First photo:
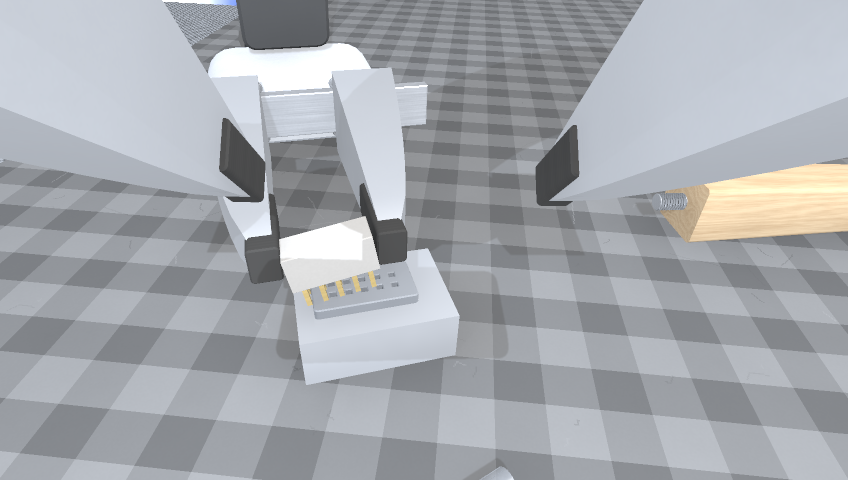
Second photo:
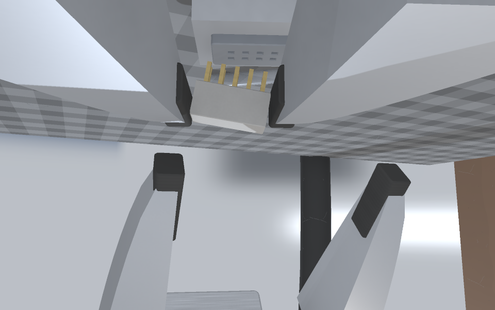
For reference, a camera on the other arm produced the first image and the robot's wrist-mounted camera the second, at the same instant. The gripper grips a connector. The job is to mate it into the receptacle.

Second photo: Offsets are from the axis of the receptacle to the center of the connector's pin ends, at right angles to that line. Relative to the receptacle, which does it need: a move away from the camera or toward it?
toward
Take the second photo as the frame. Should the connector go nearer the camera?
Yes
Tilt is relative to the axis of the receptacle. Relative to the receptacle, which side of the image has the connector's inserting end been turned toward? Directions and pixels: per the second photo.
Right
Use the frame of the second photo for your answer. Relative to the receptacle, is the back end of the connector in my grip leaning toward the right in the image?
No
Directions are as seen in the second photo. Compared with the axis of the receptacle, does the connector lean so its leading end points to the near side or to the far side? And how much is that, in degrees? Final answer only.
0.9° to the far side
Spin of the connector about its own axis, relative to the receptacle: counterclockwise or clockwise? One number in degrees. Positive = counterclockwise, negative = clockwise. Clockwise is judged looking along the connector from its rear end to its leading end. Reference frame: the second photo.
0.0
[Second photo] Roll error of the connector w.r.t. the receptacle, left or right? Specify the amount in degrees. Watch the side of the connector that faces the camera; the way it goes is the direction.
0.0°
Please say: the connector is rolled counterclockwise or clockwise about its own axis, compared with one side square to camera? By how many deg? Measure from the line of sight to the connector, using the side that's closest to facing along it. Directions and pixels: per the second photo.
2.8° counterclockwise
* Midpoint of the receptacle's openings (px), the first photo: [362, 283]
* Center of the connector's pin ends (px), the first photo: [341, 289]
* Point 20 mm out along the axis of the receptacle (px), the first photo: [360, 234]
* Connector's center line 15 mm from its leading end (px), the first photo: [329, 252]
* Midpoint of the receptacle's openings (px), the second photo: [259, 56]
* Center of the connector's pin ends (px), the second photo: [237, 70]
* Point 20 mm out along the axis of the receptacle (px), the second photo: [259, 110]
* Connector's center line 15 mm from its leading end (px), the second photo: [230, 109]
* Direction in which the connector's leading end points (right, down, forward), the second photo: [0.17, -0.97, 0.17]
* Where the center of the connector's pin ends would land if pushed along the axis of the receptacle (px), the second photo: [237, 60]
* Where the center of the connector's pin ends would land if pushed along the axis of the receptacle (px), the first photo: [341, 297]
